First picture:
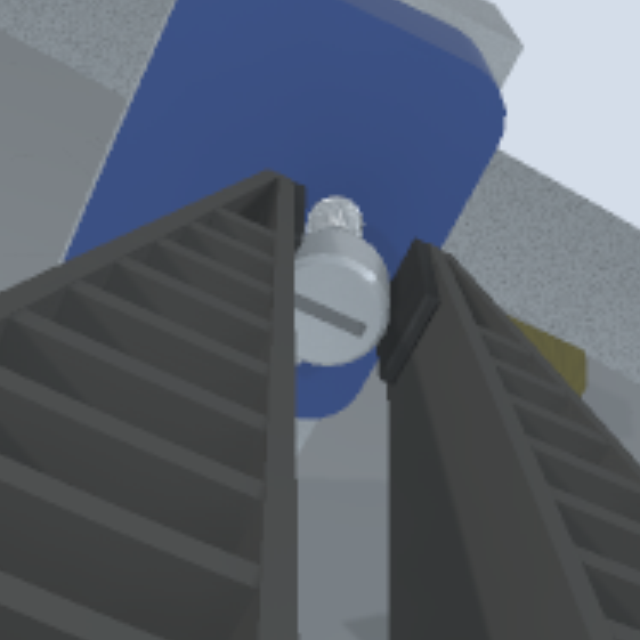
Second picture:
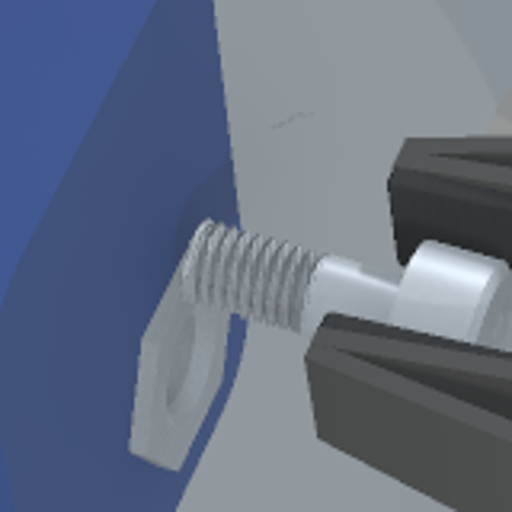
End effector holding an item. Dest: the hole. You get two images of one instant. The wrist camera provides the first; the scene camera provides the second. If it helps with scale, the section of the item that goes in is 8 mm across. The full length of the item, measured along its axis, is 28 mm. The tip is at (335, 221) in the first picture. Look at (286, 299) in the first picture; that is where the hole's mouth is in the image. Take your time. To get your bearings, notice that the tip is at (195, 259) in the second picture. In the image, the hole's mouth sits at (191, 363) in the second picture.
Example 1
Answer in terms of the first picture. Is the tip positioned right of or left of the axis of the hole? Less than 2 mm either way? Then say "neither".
right
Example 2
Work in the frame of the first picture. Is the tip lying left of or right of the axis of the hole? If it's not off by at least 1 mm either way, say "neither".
right
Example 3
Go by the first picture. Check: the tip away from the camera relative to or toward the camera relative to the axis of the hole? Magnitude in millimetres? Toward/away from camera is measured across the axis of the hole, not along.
toward, 13.4 mm
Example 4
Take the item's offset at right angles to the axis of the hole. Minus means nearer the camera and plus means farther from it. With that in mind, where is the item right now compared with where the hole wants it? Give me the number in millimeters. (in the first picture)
-13.4 mm
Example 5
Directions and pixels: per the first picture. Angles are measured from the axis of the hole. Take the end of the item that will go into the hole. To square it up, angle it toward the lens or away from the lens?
Away from the lens
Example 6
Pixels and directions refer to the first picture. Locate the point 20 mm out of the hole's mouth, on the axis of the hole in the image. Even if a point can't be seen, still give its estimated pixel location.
(277, 361)
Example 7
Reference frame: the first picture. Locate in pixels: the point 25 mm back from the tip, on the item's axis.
(327, 301)
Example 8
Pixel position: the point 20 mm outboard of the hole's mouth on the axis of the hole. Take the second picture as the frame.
(393, 415)
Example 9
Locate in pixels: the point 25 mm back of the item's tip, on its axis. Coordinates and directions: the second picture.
(455, 335)
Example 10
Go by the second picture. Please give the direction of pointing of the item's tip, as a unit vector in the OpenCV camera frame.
[-0.94, -0.27, 0.21]
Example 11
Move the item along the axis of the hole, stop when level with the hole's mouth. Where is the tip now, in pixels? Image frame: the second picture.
(181, 256)
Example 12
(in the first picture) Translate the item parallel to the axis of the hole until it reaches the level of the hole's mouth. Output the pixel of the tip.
(335, 218)
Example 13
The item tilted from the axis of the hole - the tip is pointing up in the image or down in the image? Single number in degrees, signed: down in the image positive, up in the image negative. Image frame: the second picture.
-1.9
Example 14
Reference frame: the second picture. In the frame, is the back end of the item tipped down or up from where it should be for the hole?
down
